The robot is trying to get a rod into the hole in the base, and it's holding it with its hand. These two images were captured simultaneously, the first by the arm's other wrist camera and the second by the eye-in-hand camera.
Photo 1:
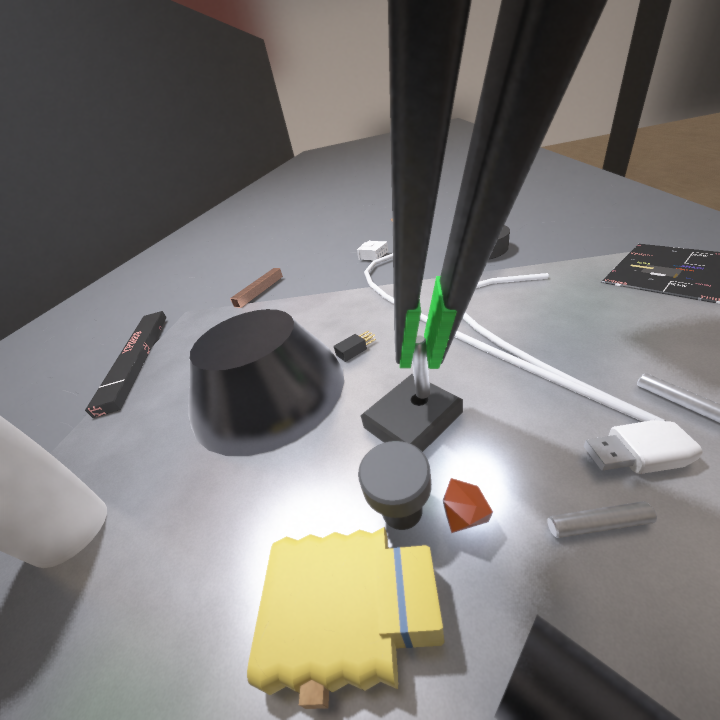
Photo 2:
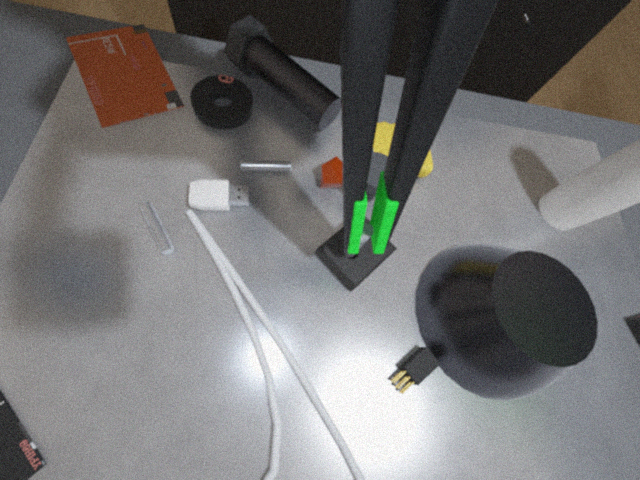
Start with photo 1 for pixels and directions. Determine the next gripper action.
Move the rod 2 mm to the left and 1 mm nearer to the camera. Then slide it straight in.
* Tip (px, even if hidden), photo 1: [423, 394]
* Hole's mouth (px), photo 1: [419, 399]
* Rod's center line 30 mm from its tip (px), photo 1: [418, 345]
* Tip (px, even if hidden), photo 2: [349, 251]
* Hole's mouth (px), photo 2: [351, 252]
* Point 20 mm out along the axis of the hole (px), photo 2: [361, 240]
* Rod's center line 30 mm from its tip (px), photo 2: [365, 231]
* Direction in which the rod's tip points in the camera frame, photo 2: [-0.15, 0.35, 0.93]
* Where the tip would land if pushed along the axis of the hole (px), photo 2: [348, 253]
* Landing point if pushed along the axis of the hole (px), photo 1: [423, 398]
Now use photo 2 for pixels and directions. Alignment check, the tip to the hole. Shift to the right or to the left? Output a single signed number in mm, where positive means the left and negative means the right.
-2
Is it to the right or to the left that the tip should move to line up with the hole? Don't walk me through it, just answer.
Right
